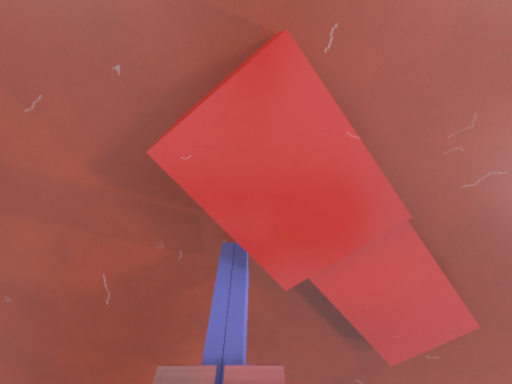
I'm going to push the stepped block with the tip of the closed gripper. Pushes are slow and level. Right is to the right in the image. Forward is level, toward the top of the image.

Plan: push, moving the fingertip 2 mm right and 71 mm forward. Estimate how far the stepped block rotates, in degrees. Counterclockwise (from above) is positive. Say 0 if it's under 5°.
-20

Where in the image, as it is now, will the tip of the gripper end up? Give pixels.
[235, 101]

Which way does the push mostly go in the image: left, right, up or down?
up

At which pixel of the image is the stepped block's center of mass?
[324, 213]

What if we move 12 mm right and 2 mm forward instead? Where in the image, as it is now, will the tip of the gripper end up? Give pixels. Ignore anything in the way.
[263, 257]

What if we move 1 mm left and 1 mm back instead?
[233, 263]
